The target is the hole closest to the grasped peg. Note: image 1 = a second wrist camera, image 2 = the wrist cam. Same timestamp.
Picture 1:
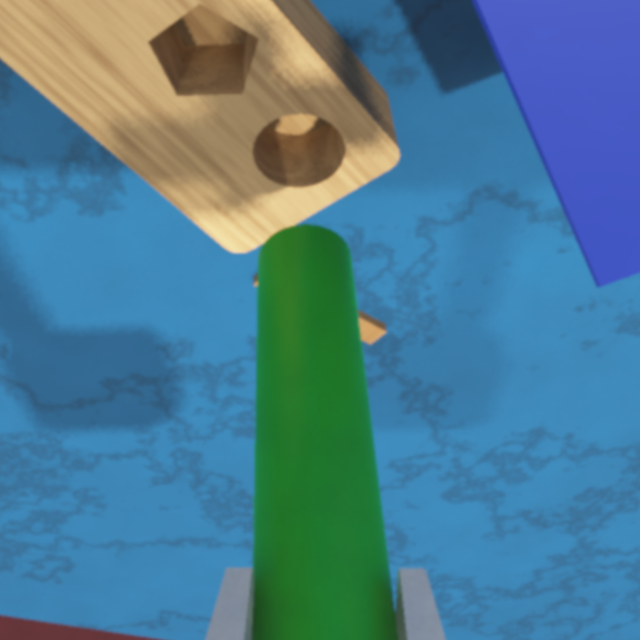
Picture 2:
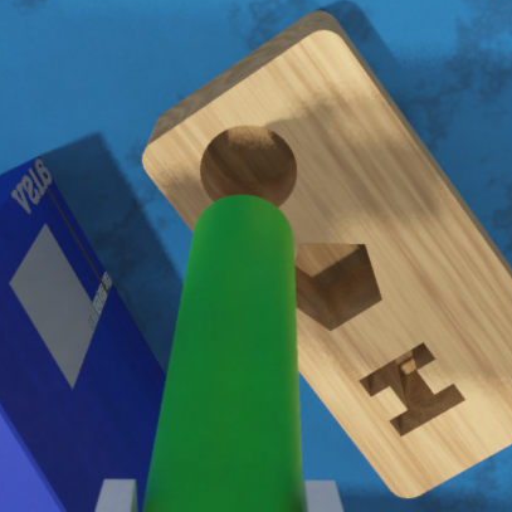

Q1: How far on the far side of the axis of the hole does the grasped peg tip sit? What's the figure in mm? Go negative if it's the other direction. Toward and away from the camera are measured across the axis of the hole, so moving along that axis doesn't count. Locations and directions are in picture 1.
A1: -0.3
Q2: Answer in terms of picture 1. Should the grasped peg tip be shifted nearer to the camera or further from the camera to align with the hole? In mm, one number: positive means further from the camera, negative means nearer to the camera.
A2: 0.3
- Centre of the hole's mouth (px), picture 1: [299, 152]
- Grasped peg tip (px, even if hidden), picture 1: [304, 255]
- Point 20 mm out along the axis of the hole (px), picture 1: [302, 212]
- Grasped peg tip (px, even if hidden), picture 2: [243, 237]
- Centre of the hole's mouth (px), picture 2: [248, 171]
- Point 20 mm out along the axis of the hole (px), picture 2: [245, 208]
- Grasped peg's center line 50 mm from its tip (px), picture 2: [229, 427]
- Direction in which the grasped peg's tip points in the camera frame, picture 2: [0.07, -0.28, 0.96]
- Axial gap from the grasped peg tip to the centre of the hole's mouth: 32.4 mm
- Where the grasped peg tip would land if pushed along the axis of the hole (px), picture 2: [248, 172]
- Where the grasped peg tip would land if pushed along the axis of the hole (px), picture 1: [298, 151]
